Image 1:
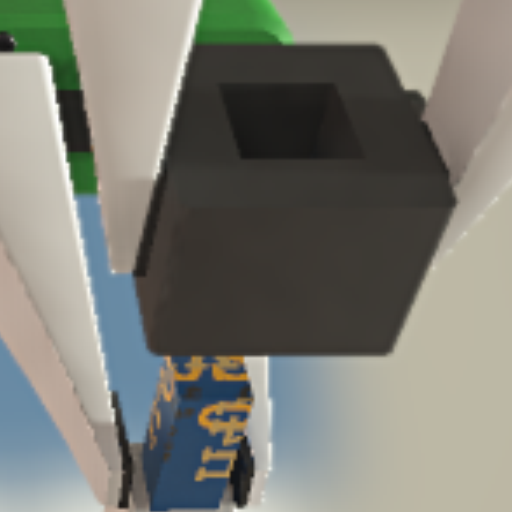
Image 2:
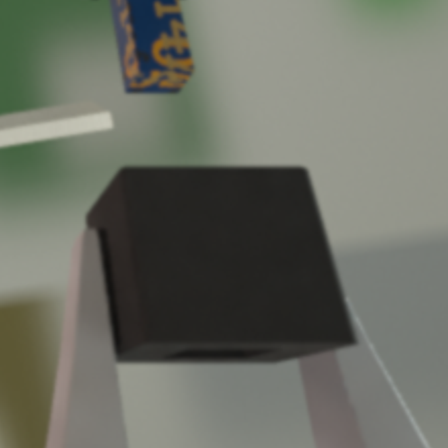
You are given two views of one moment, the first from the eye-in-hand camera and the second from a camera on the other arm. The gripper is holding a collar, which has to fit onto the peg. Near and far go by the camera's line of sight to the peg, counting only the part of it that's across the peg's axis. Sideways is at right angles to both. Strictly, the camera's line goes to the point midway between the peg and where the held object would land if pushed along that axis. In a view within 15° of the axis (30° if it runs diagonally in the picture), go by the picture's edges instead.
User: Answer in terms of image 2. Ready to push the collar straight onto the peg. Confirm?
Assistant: Yes. It's lined up and straight, so push it straight on.
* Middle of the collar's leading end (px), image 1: (246, 268)
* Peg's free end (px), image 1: (210, 370)
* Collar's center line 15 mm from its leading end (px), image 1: (275, 166)
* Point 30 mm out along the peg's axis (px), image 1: (262, 186)
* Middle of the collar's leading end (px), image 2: (185, 193)
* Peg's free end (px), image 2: (158, 82)
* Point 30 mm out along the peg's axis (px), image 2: (197, 281)
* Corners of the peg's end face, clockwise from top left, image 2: (138, 70), (194, 70), (177, 93), (125, 93)
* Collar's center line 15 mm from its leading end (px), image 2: (207, 303)
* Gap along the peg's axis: 18 mm
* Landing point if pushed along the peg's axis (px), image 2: (164, 82)
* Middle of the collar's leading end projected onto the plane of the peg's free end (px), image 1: (217, 370)
